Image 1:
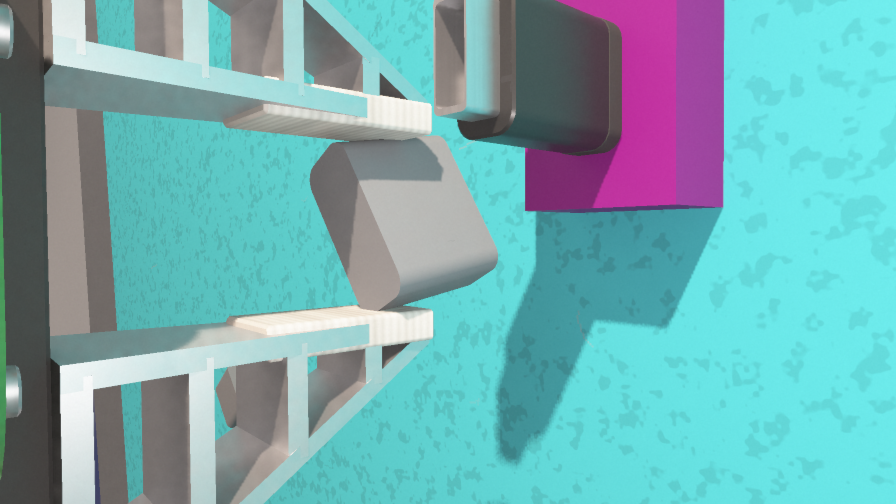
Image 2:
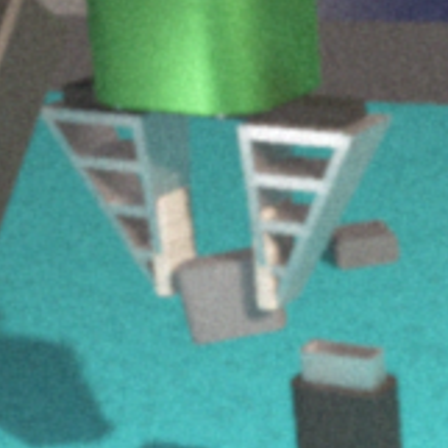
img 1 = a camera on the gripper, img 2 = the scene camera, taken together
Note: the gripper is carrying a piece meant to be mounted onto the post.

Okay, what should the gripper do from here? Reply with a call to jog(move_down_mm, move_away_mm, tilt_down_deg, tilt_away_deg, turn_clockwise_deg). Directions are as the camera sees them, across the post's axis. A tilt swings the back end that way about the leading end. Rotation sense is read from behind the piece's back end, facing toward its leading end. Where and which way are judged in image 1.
jog(-30.8, 11.5, -9, 2, 26)
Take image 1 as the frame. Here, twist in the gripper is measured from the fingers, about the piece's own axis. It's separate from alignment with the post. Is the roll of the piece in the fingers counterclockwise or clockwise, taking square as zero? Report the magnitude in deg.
26° counterclockwise
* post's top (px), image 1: (449, 52)
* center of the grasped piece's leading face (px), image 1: (451, 210)
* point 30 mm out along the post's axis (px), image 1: (322, 18)
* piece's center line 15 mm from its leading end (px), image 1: (391, 221)
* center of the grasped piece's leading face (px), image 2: (240, 330)
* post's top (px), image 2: (341, 349)
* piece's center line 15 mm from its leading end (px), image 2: (228, 285)
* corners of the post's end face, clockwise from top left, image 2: (297, 350), (313, 338), (385, 348), (370, 360)
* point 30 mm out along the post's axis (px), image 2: (333, 257)
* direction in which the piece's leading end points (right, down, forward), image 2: [0.17, 0.92, 0.36]
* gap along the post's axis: 4 mm
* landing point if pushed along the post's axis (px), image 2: (241, 341)
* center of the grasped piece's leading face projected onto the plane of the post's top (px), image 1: (464, 211)
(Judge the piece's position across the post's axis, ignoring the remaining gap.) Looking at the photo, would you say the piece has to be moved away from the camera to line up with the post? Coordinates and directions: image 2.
No
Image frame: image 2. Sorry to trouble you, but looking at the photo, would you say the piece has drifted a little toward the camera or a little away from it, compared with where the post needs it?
away
